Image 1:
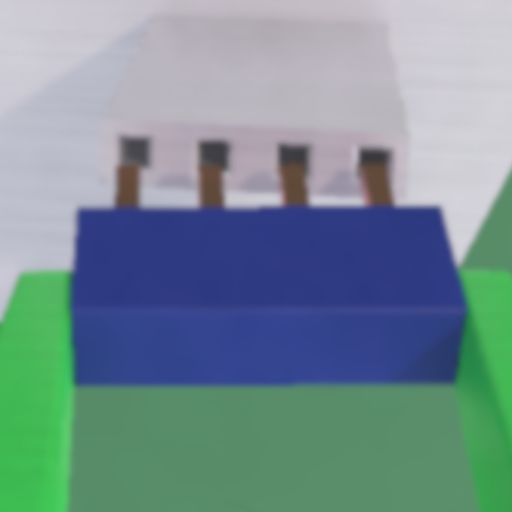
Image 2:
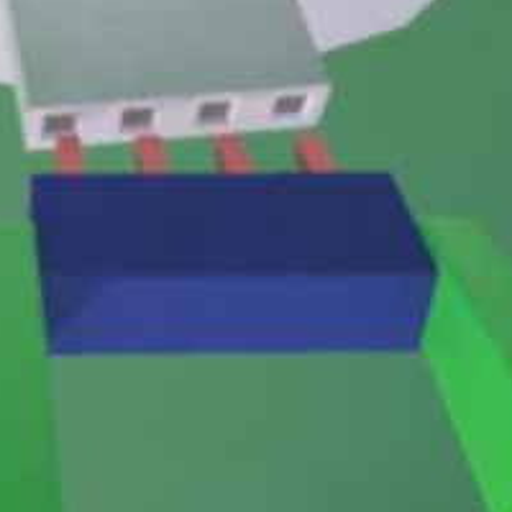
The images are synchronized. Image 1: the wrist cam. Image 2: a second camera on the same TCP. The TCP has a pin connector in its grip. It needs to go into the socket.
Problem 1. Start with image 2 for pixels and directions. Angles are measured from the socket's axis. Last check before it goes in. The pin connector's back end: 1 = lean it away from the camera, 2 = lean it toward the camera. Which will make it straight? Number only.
1
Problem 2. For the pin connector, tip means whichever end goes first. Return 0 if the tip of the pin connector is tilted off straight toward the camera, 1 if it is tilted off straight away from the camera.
1
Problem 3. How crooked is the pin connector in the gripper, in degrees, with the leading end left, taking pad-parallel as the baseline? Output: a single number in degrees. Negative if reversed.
0
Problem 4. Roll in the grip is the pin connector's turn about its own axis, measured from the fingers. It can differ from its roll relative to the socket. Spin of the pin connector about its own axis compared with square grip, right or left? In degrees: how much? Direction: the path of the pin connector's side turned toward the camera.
0°
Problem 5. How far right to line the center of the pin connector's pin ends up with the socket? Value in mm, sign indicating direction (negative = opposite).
-0.1
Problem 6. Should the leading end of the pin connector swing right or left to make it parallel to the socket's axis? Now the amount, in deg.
0°
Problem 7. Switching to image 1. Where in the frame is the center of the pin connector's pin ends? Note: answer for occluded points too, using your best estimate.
(250, 174)
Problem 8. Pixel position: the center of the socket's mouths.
(252, 159)
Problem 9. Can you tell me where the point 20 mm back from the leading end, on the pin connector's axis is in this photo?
(263, 313)
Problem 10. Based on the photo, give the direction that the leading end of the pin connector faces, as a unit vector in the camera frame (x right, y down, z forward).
[0.00, -0.54, 0.84]
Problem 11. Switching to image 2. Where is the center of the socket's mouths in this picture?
(177, 117)
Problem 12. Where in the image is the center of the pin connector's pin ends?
(186, 144)
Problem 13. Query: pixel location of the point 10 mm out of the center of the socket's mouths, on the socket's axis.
(201, 199)
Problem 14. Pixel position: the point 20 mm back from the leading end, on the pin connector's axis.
(224, 280)
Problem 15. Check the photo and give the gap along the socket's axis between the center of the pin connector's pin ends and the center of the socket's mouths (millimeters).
3.7 mm
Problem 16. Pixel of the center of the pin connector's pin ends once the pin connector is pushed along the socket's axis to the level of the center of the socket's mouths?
(178, 115)
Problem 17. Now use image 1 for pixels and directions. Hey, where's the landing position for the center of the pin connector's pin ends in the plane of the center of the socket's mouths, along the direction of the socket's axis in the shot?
(252, 163)
